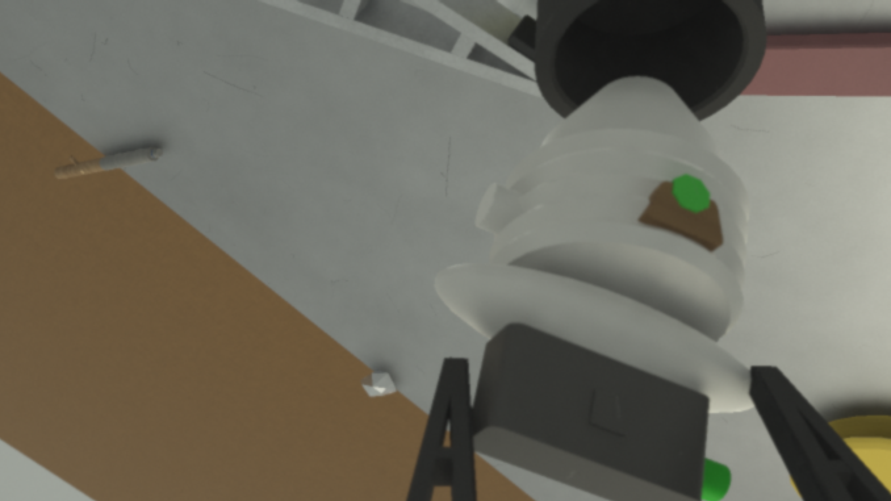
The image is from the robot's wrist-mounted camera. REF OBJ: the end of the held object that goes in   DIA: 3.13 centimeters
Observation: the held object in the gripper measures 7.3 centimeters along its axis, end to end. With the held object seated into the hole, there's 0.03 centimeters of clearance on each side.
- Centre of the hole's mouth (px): (646, 61)
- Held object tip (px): (636, 107)
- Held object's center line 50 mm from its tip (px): (601, 340)
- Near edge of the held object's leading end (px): (634, 76)
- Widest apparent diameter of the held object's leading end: 85 px
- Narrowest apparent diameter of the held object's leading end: 59 px
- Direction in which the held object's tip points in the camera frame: [0.26, -0.86, 0.43]
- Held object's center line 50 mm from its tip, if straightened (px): (642, 344)
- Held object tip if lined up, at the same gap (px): (646, 78)
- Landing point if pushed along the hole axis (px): (635, 90)
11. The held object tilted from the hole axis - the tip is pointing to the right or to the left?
Right
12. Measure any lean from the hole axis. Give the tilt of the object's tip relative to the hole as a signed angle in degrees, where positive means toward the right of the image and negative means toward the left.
+7.1°
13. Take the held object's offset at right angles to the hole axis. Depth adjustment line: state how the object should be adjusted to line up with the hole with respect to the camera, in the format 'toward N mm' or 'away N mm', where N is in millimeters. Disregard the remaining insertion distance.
toward 6.9 mm
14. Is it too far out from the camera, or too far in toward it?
Too far out from the camera, 6.9 mm.
